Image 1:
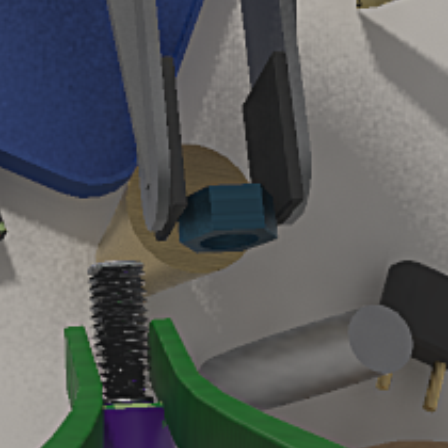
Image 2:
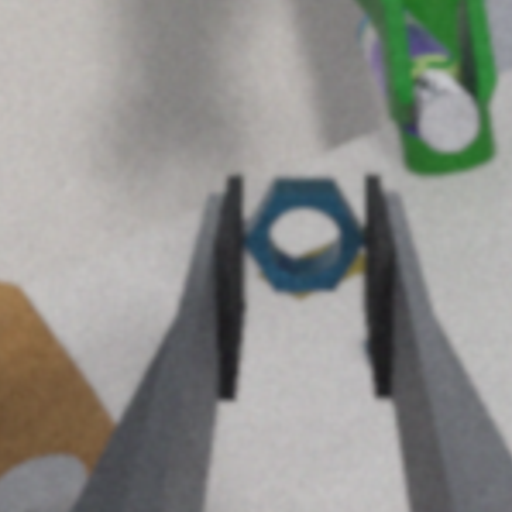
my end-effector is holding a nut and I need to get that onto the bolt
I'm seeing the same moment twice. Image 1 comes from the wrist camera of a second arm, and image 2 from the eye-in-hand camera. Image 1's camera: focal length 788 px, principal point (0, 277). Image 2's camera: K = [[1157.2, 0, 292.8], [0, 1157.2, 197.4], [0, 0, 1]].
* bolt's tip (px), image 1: (115, 265)
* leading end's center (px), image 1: (228, 241)
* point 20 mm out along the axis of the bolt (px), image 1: (106, 153)
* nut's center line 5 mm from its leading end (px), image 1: (226, 216)
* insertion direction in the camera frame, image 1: [0.05, 0.98, -0.17]
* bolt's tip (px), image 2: (449, 122)
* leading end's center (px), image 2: (304, 224)
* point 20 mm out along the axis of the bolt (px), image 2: (468, 150)
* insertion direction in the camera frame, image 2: [-0.01, -0.26, 0.97]
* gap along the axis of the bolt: 0.61 cm
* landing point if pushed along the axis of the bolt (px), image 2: (303, 214)
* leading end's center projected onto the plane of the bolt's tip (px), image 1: (231, 273)
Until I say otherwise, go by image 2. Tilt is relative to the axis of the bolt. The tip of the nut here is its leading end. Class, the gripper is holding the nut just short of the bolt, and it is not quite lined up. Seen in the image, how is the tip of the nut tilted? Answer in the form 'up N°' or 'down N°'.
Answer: up 3.9°
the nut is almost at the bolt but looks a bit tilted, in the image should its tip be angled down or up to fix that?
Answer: its tip should be angled down.
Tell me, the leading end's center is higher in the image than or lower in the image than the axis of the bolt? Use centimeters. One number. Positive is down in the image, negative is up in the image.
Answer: 1.51
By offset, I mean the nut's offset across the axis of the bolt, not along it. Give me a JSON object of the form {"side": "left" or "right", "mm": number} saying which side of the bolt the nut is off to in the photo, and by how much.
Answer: {"side": "left", "mm": 23.2}
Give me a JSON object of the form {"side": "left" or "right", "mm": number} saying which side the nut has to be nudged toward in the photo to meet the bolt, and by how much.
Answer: {"side": "right", "mm": 23.2}
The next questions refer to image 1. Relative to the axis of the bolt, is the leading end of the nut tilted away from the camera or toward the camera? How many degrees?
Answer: toward, 3.9°
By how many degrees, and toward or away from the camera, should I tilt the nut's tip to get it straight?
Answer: 3.9 degrees, away from the camera.
